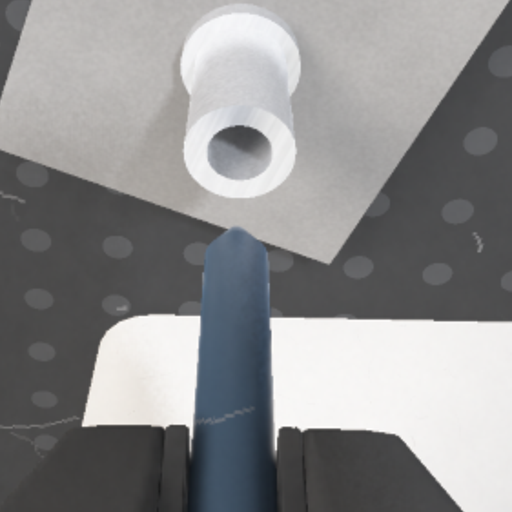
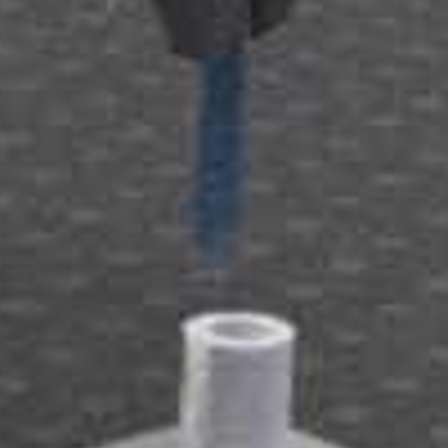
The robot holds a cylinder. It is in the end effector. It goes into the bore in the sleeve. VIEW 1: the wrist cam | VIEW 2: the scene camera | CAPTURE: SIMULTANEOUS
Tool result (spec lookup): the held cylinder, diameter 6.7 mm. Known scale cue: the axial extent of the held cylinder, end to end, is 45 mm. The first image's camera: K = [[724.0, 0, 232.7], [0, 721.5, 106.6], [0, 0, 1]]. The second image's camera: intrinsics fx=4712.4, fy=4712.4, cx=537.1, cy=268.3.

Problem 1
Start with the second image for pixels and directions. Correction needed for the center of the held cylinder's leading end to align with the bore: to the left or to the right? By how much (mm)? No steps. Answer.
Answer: 3.7 mm right
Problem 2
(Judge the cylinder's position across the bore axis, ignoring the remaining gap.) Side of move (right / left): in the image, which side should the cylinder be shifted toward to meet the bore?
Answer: Right
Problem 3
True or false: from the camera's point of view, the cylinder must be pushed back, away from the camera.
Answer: False
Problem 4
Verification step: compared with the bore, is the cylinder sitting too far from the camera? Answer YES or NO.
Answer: YES
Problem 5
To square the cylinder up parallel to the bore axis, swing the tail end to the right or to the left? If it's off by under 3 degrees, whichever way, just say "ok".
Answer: ok
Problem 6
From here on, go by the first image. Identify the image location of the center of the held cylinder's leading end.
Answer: (236, 233)
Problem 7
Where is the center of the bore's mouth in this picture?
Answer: (239, 153)
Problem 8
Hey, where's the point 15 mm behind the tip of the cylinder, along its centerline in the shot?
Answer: (235, 339)
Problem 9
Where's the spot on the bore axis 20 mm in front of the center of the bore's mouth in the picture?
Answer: (238, 272)
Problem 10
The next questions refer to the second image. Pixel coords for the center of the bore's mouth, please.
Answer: (238, 330)
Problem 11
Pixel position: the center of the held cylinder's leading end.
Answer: (211, 250)
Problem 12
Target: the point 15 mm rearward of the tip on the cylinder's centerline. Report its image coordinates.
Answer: (216, 132)
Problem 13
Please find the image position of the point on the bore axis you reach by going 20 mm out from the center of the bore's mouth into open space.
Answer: (245, 173)
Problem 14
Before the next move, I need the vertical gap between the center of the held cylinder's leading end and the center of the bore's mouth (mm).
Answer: 9.5
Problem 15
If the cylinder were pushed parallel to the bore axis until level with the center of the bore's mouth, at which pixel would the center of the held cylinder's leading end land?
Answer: (208, 324)
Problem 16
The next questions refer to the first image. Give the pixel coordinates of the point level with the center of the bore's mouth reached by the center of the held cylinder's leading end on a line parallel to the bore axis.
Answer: (237, 181)
